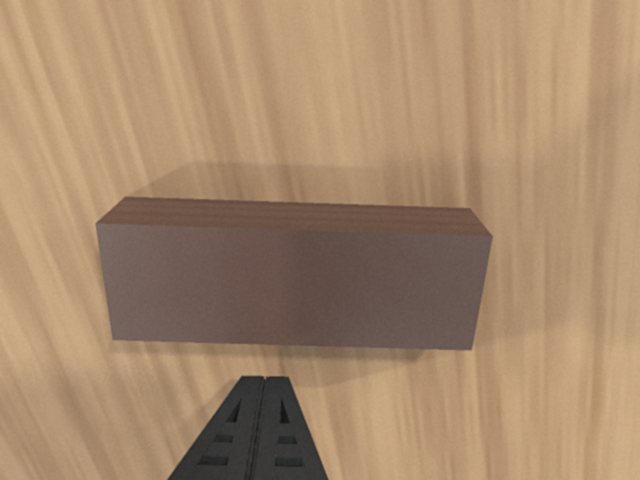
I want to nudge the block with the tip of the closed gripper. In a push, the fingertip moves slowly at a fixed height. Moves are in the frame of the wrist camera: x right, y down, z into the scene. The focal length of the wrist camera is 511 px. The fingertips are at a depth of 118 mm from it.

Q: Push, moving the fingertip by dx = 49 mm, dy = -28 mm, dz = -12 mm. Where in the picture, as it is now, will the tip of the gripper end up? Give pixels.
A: (496, 282)

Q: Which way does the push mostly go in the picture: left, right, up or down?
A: right

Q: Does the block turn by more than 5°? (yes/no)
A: yes
